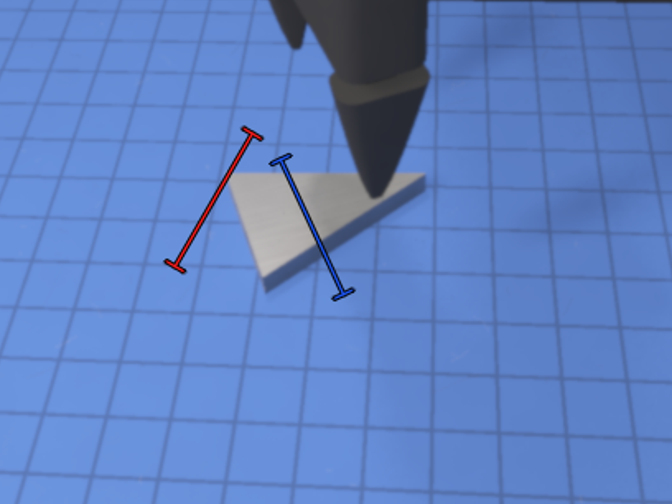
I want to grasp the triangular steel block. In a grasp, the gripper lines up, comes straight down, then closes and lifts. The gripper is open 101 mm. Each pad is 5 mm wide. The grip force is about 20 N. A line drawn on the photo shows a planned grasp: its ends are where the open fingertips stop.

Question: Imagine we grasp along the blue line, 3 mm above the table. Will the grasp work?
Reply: Yes.
